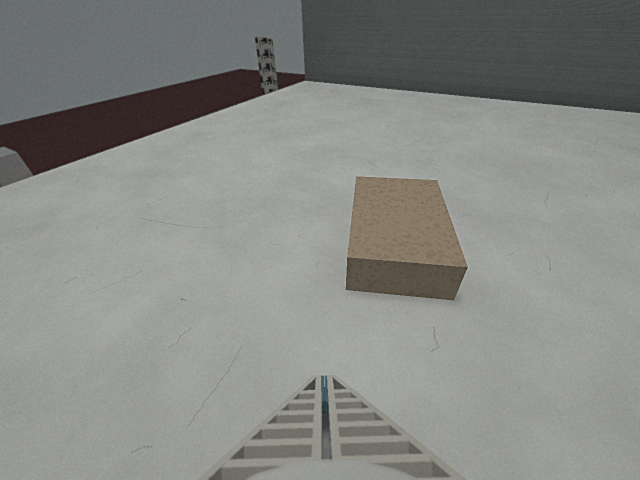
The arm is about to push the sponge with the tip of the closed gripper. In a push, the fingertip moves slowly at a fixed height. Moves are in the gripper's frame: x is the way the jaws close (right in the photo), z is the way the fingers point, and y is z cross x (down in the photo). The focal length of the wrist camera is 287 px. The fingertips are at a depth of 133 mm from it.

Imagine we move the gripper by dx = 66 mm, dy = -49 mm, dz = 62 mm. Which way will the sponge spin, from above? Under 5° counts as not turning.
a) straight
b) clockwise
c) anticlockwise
c

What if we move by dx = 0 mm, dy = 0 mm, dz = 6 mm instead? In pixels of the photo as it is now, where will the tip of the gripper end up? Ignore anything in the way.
(324, 373)

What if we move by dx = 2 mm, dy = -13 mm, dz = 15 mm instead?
(327, 340)
